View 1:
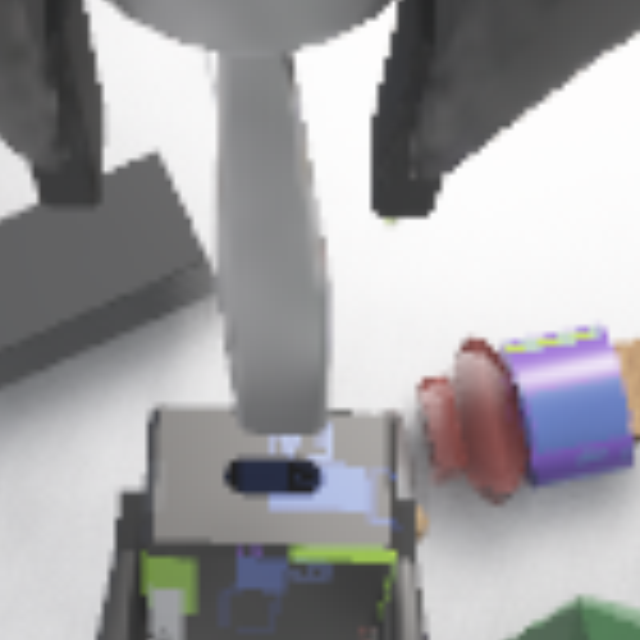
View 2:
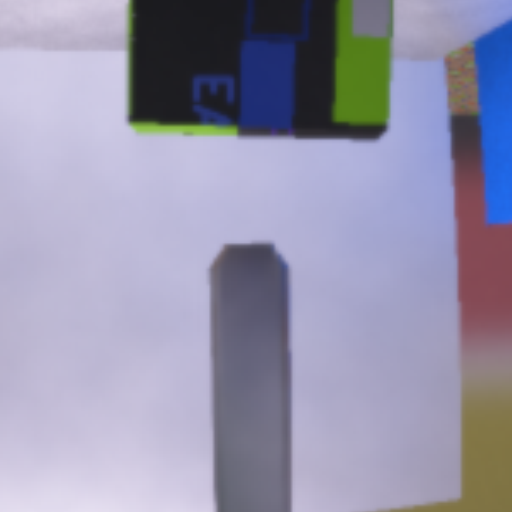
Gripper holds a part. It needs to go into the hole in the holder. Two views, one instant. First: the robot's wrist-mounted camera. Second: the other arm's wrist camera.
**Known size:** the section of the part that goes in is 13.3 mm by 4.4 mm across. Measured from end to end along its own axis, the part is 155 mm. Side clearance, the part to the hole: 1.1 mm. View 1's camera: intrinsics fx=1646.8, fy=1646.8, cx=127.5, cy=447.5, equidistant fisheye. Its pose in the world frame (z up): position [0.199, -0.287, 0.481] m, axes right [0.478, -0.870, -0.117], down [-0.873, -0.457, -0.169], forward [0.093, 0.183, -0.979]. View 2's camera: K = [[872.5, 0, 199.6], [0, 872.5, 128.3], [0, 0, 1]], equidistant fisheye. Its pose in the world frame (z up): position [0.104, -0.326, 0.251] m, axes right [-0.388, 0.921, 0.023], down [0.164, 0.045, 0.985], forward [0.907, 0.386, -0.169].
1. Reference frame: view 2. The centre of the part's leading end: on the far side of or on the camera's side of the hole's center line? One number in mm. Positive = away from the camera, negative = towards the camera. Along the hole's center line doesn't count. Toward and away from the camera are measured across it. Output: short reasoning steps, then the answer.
View 2: leading end at (248, 243), hole at (255, 126)
View 1: leading end at (283, 426), hole at (274, 476)
Let g be the gap along the axis, d the offset away from view 2's camera, and s the offset to the right in view 2
s ≈ -0.6 mm
In view 2 it looks 19.5 mm out along the axis: 0.99 g - 0.14 d = 19.5
In view 1 it looks 7.4 mm out along the axis: 0.44 g + 0.89 d - 0.05 s = 7.4
Solving: g = 19.5 mm, d = -1.4 mm
Final answer: -1.4

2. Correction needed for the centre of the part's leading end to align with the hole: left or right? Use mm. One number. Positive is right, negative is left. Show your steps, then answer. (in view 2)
Leading end at (248, 243), hole at (255, 126)
Gap along the axis ≈ 19.5 mm
Pushed straight in, it lands at (252, 127)
Its miss has a component of 3.7 px left
Scale that way ≈ 6.14 px/mm
Offset = 3.7 / 6.14 = 0.6 mm
Final answer: 0.6

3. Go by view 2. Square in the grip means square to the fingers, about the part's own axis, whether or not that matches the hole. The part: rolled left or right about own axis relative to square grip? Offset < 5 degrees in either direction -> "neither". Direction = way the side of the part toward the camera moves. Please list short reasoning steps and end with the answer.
Across its leading end, its midline runs from (224, 244) to (272, 243)
Square in the fingers, that would run from (224, 244) to (272, 243)
So it's rolled about 0°
Final answer: neither

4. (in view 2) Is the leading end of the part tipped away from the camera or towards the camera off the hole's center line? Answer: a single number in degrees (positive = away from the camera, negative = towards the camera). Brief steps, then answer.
Leading end at (248, 243)
30 mm back along its center line: (252, 419)
If it were straight, that would be at (242, 406)
The difference has a component of 16.8 px towards the camera
At about 2.56 px/mm, that's 16.8 / 2.56 = 6.6 mm
Its tail end leans asin(6.6 / 30) = 13° that way, so its leading end points away from the camera
Final answer: 13

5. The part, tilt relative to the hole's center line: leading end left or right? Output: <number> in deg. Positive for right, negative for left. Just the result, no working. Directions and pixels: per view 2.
-3

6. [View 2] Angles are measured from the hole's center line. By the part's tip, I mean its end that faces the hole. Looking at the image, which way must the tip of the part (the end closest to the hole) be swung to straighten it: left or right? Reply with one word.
right
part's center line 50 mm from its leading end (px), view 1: (275, 310)
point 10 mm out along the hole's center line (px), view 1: (276, 447)
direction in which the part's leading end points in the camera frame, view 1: [0.11, 0.26, 0.96]
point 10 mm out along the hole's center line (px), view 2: (254, 186)
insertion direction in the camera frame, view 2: [0.02, -0.99, -0.14]
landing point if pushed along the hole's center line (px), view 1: (277, 485)

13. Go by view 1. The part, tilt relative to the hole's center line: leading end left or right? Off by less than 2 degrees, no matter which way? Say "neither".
right
